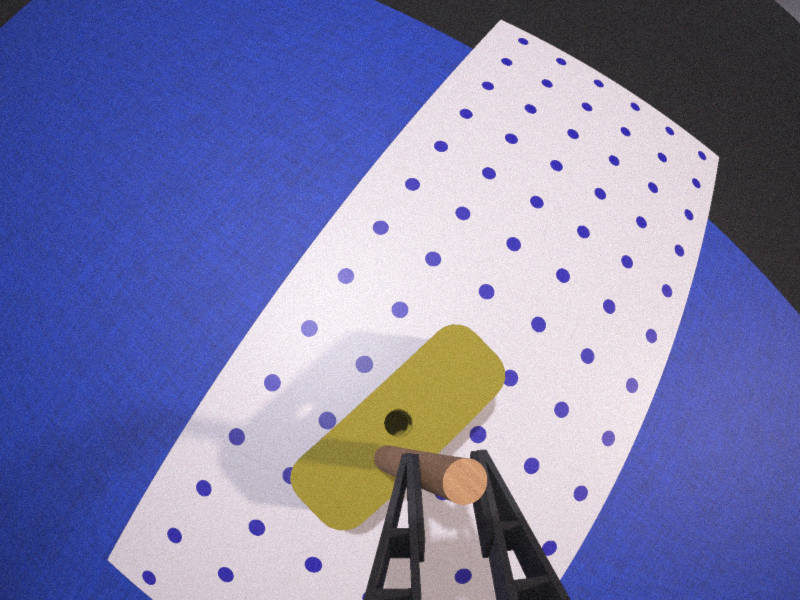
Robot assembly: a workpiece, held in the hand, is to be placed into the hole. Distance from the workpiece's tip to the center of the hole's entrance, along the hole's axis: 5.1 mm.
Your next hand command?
Swing the workpiece's tail end 11 degrees to the left, pivoting on its tip. Shift the workpiece 4.9 mm to the right and 15.0 mm toward the top of the picture. Then guide it straight in.
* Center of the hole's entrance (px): (398, 423)
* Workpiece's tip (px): (387, 458)
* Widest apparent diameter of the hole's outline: 28 px
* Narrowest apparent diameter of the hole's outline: 27 px
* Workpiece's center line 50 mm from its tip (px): (422, 469)
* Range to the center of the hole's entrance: 19.0 cm
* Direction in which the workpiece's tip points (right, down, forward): [-0.24, 0.28, 0.93]
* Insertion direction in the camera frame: [-0.06, 0.28, 0.96]
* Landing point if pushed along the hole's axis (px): (386, 457)
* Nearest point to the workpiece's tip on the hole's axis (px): (398, 423)
